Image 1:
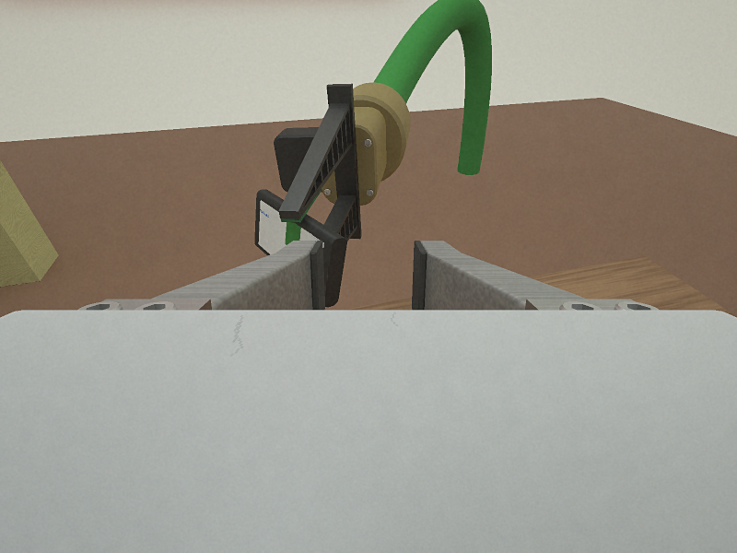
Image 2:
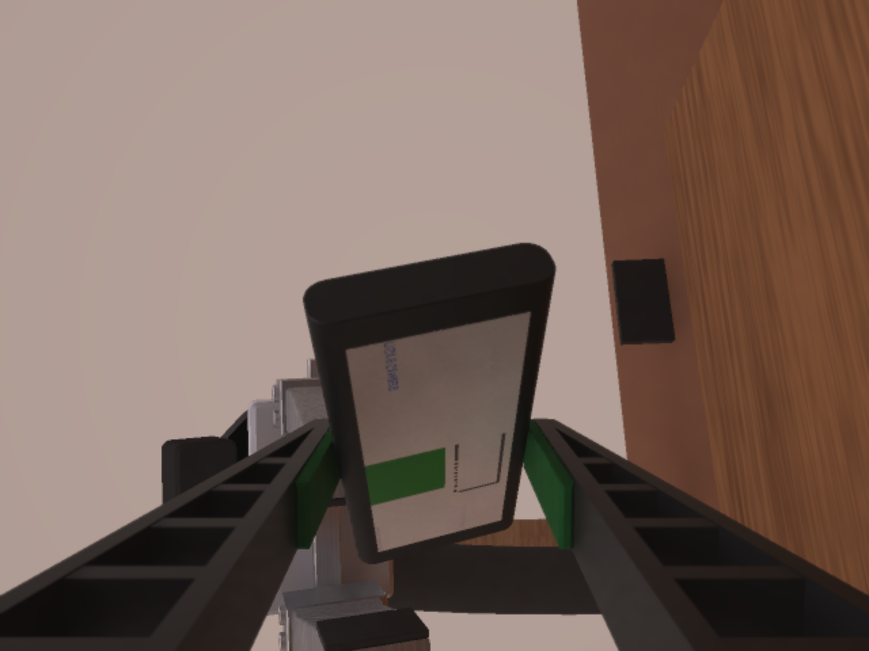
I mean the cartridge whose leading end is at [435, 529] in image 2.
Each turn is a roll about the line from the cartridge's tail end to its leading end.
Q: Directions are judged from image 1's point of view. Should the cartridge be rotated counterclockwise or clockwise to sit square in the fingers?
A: counterclockwise

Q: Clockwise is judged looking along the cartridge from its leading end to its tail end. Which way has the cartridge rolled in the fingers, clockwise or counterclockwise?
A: clockwise

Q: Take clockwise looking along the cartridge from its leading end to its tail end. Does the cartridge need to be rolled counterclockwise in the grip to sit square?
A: yes

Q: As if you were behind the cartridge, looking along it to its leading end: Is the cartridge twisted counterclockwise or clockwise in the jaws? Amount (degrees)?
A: counterclockwise, 15.1°
